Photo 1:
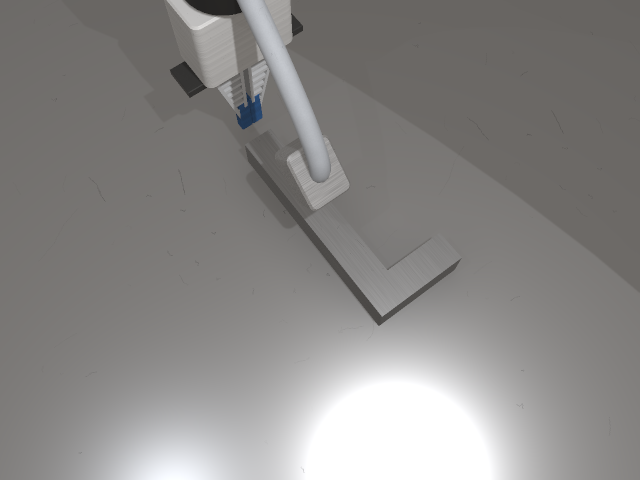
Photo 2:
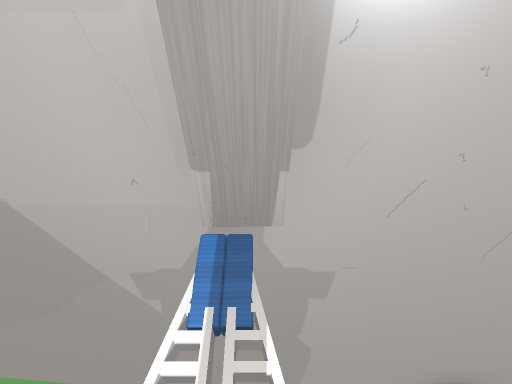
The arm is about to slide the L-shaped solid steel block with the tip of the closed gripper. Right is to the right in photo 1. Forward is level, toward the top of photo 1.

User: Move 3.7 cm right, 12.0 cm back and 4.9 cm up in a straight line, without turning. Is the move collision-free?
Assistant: No.
